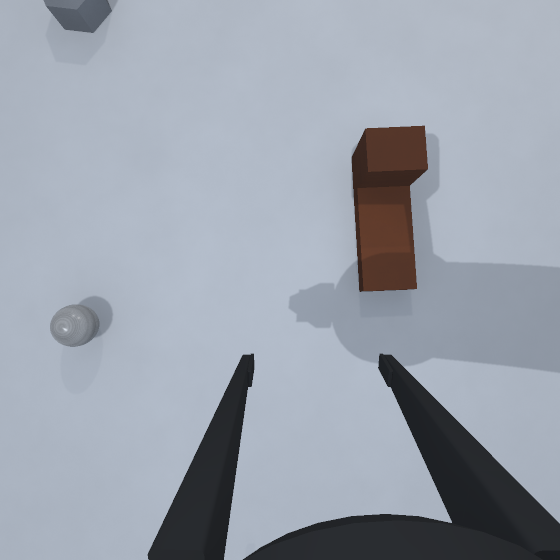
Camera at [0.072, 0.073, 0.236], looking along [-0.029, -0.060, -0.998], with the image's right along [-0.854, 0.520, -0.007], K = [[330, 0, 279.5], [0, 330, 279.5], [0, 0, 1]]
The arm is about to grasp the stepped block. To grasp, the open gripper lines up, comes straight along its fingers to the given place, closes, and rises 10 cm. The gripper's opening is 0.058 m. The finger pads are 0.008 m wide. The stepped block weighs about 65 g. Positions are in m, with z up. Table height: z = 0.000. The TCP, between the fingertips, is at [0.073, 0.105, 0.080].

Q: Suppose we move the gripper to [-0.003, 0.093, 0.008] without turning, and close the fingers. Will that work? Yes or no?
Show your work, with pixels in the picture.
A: Open fingertips: [347, 269] and [431, 269]
Their height above the table: 0.008 m
Way in: clear.
The fingers overlap it by 0.006 m from their tips.
Width at the pads: 0.036 m
Once gripped, the pads press on it head-on.
Weight: about 65 g
Center of mass: [385, 197]
The pads can hold that.
Answer: Yes

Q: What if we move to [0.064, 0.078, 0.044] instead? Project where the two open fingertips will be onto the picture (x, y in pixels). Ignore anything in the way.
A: [248, 301] and [348, 301]

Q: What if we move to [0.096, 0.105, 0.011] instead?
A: [233, 360] and [319, 360]

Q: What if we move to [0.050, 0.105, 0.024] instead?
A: [291, 326] and [383, 326]

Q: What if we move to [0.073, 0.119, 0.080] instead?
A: [270, 387] and [394, 387]

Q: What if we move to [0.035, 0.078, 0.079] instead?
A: [292, 269] and [414, 269]

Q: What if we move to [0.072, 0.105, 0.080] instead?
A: [255, 360] and [379, 359]

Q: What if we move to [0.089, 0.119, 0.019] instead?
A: [253, 376] and [343, 376]

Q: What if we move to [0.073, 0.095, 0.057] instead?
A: [248, 337] and [356, 337]
